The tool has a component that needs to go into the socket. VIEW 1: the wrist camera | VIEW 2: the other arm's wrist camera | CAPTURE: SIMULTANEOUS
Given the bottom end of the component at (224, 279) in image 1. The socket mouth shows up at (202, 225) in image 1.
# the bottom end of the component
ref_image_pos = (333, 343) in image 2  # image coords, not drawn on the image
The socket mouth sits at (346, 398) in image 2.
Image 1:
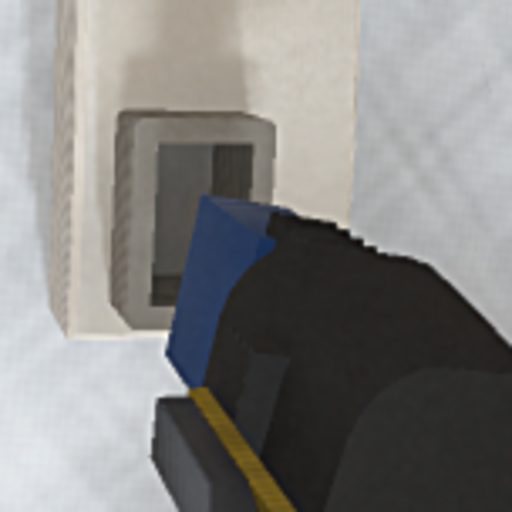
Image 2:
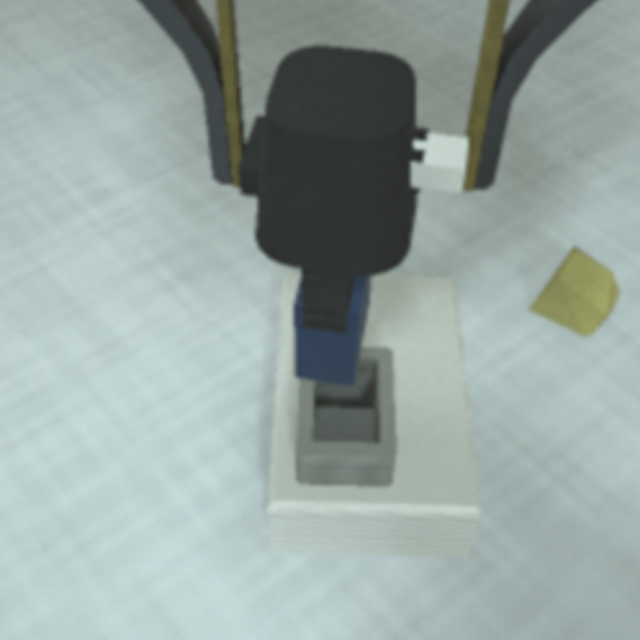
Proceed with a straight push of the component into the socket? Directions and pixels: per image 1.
Not yet. Swing the component's back end 3° toward the top of the picture, pivoting on its tip. Twist it 9° anticlockwise, as seen from its back end. Shift the component 3.6 mm to the right and 2.7 mm toward the top of the picture. Then slide it straight in.
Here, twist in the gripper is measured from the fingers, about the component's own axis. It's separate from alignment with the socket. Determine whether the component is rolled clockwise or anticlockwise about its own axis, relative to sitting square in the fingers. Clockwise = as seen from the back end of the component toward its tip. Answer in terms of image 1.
clockwise
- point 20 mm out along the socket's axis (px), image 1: (246, 255)
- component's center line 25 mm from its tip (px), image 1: (292, 347)
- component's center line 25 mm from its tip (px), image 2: (336, 257)
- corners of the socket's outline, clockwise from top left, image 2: (315, 356), (378, 358), (380, 443), (312, 441)
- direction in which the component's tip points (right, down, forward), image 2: [0.00, 0.58, 0.81]
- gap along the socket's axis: 21.8 mm
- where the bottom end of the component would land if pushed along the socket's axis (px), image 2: (330, 407)
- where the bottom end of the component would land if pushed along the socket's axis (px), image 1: (178, 243)
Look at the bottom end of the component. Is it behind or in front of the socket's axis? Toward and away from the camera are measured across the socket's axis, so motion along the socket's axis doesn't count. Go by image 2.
in front
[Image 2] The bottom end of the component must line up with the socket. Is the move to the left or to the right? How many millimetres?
3.5 mm right
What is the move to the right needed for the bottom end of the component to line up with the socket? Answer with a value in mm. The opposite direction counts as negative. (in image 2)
3.5
